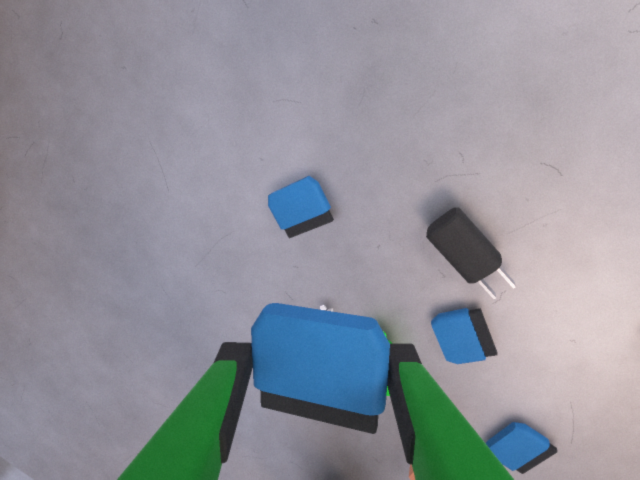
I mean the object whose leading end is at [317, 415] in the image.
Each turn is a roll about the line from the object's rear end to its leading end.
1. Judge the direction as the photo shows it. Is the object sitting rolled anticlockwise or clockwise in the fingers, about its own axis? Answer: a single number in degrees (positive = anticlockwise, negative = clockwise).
-17.9
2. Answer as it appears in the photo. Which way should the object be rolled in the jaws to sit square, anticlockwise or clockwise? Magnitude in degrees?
Anticlockwise, 17.9°
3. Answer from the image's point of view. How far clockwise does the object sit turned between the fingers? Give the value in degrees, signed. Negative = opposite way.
17.9
